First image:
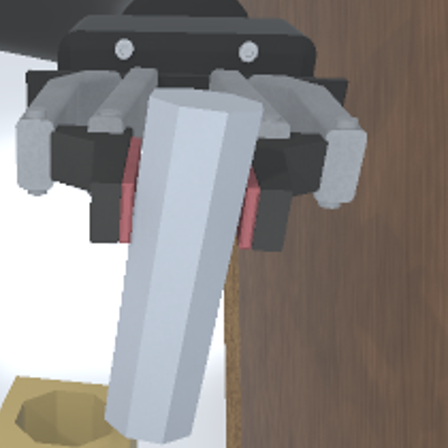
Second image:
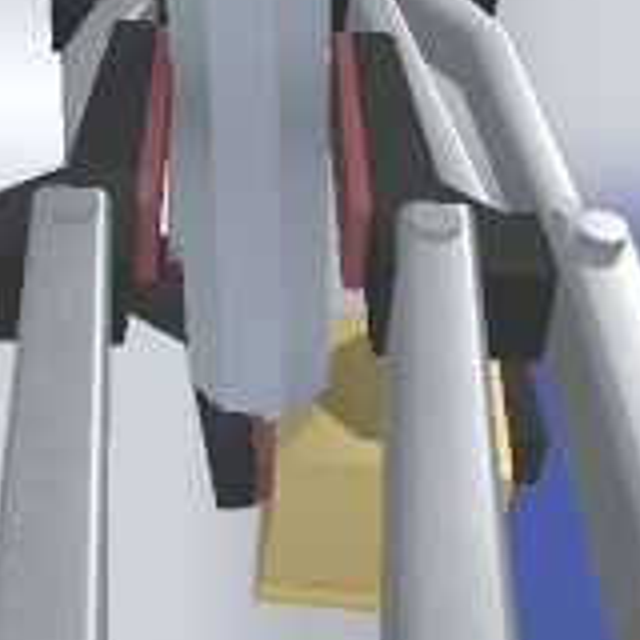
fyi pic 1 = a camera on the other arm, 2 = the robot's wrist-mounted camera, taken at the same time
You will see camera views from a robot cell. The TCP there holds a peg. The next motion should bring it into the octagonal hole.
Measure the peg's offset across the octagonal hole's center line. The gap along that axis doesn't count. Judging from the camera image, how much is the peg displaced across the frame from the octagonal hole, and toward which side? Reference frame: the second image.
17.1 mm toward the left
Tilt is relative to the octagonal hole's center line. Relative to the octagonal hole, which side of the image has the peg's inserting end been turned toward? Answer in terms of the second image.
Right
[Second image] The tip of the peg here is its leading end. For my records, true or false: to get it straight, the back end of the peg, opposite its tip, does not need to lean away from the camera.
False
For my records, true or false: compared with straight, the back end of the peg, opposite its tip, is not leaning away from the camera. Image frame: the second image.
True
